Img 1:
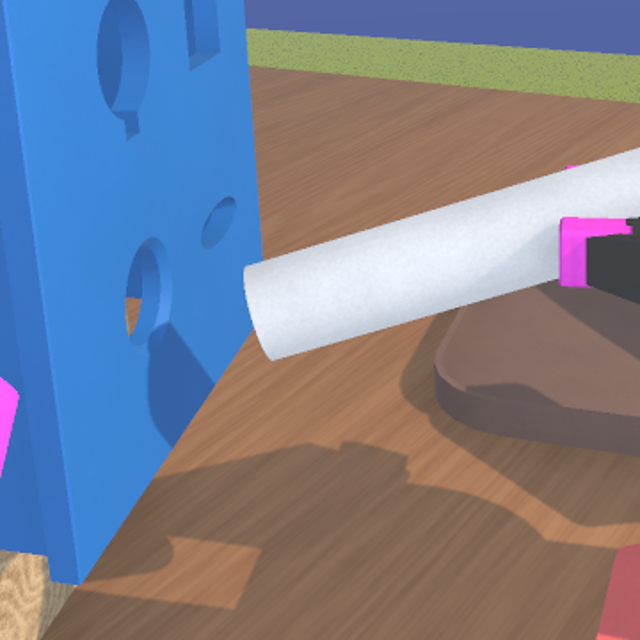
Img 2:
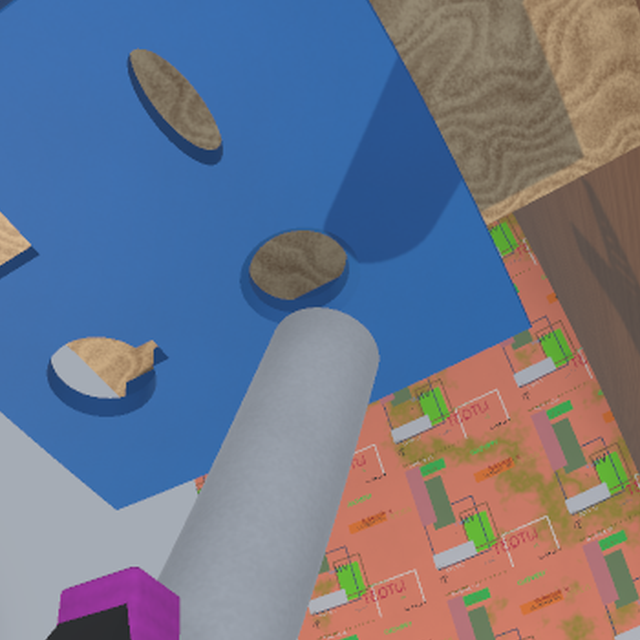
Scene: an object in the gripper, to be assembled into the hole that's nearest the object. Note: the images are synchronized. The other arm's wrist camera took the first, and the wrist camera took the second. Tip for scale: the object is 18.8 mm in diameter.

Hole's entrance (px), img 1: [149, 296]
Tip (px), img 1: [260, 313]
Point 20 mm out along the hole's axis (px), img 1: [244, 301]
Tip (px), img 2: [325, 353]
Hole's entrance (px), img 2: [300, 278]
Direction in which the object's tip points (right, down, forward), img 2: [0.34, -0.54, 0.77]
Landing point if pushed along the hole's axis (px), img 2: [310, 273]
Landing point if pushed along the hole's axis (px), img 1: [150, 306]

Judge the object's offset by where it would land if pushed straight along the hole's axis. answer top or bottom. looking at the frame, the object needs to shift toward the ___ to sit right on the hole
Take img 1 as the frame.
top

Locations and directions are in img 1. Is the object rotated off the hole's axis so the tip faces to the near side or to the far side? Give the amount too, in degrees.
5° to the near side

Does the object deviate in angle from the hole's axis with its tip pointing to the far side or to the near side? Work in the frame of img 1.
Near side

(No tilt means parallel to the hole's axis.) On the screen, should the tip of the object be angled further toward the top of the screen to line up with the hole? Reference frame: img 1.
Yes

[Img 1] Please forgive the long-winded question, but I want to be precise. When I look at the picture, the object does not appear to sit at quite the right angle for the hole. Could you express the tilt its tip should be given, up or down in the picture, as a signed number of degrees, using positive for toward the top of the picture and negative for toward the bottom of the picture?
+19°

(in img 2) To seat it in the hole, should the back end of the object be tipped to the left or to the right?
right

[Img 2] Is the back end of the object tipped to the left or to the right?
left
